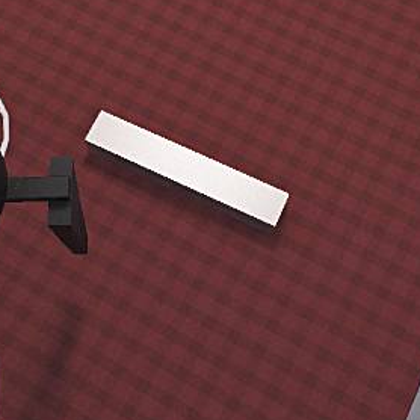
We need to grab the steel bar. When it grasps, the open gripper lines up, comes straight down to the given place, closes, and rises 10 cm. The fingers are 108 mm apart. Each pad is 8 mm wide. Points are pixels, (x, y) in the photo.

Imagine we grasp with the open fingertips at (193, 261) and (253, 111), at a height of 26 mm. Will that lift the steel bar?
No.
